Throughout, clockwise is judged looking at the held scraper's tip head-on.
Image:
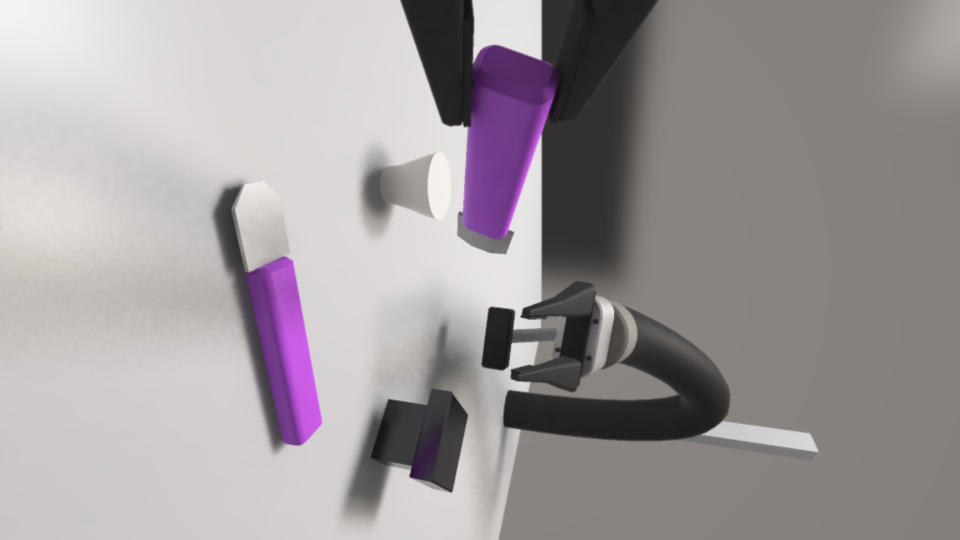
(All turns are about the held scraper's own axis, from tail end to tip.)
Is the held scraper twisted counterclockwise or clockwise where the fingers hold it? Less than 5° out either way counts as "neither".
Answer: Counterclockwise
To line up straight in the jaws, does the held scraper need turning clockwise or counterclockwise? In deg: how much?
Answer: Clockwise, 26°
